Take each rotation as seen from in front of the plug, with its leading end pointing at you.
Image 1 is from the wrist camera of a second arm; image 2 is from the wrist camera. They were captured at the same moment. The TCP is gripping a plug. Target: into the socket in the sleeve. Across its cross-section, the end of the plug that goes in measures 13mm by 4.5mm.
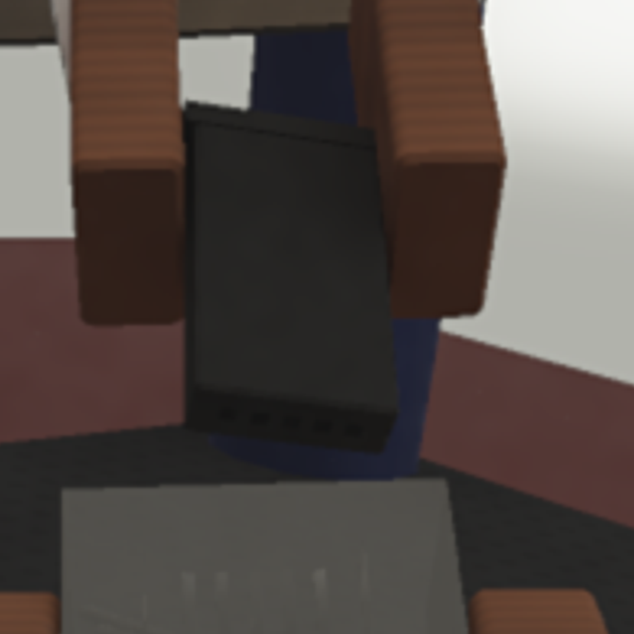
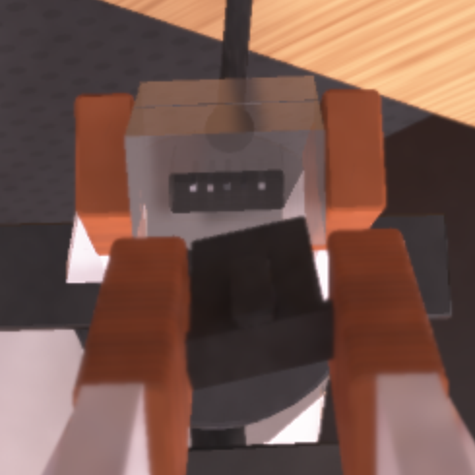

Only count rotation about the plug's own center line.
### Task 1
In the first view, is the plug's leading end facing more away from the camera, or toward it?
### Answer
toward
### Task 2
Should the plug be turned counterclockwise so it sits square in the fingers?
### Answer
yes
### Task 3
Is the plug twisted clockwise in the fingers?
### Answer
yes
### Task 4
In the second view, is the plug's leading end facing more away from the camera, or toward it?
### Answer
away
